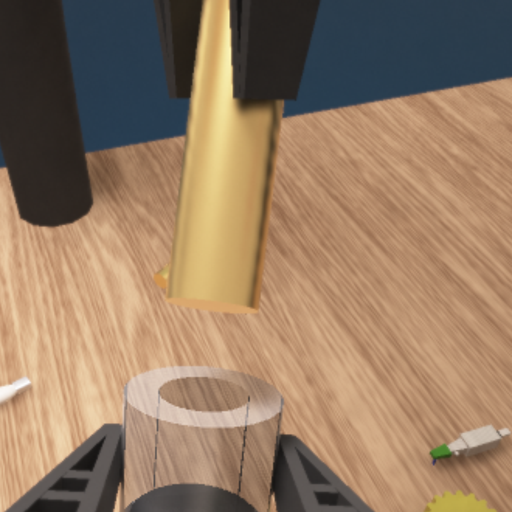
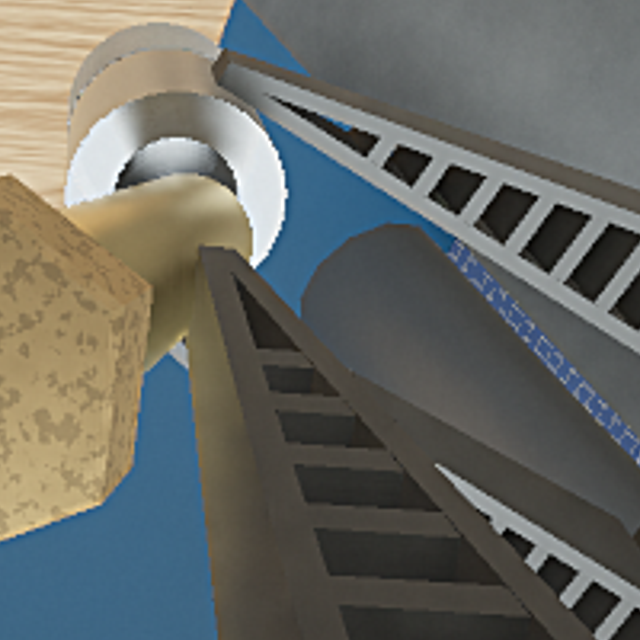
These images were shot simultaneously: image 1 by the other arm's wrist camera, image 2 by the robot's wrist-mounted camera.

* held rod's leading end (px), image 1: [211, 306]
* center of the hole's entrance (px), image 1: [204, 393]
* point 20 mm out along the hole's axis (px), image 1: [214, 270]
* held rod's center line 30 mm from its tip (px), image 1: [235, 114]
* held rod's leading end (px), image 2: [185, 241]
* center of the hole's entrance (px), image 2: [175, 198]
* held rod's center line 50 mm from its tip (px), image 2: [47, 320]
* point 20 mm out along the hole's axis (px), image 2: [189, 261]
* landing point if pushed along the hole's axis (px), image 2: [176, 198]
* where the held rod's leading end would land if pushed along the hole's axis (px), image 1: [204, 393]
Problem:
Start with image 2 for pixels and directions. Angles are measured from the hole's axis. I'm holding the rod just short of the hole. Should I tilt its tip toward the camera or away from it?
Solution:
Toward the camera.
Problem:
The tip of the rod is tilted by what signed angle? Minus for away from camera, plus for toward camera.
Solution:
-17.0°
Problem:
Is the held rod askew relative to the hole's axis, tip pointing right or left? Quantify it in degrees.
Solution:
right, 12.2°
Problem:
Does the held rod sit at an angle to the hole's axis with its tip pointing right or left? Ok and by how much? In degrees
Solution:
right, 12.2°
